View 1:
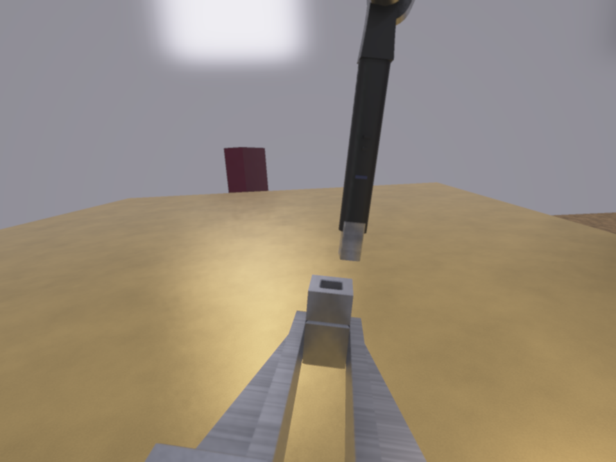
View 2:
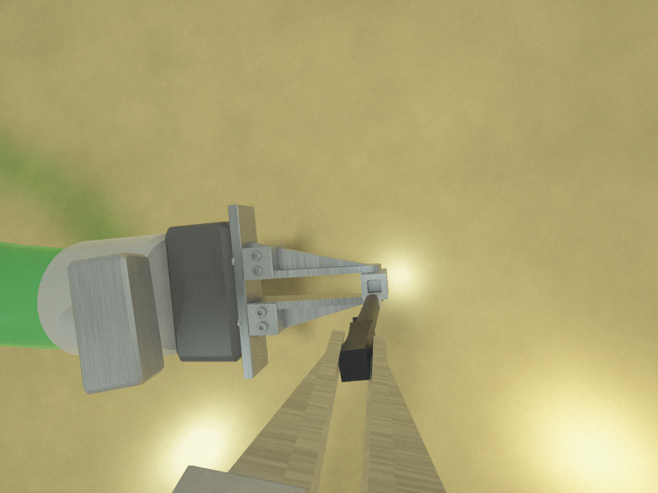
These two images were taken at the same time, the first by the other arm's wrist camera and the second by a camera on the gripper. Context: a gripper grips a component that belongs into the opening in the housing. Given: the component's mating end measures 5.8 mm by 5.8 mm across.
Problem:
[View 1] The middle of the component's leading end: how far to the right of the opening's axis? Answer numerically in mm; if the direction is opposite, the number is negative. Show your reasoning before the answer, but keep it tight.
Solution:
Leading end at (348, 257), opening at (331, 284)
Gap along the axis ≈ 8.8 mm
Pushed straight in, it lands at (345, 285)
Its miss has a component of 14.6 px right
Scale that way ≈ 3.42 px/mm
Offset = 14.6 / 3.42 = 4.3 mm
So: 4.3

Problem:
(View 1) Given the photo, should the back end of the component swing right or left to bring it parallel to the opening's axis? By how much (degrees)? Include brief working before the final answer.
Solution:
Leading end at (348, 257)
50 mm back along its center line: (373, 68)
If it were straight, that would be at (369, 68)
The difference has a component of 4.4 px right
At about 4.04 px/mm, that's 4.4 / 4.04 = 1.1 mm
Its back end leans asin(1.1 / 50) = 1° that way, so its leading end points left
So: left, 1°

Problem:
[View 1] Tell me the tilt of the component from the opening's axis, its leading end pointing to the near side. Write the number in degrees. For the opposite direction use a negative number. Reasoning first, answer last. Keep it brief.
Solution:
If it were straight, the component would be seen about 72° from end-on
It's seen about 71° from end-on
Its back end leans 72 - 71 = 1° to the near side, so its leading end points to the far side
So: -1
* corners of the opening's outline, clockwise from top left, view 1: (321, 279), (342, 281), (342, 290), (319, 287)
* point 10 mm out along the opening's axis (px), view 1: (334, 252)
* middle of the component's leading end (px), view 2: (374, 299)
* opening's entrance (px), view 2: (374, 287)
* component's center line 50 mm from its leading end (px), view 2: (363, 331)
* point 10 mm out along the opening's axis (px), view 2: (372, 290)
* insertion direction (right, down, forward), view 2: [0.18, -0.05, 0.98]
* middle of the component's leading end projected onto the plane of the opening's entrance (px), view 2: (374, 295)
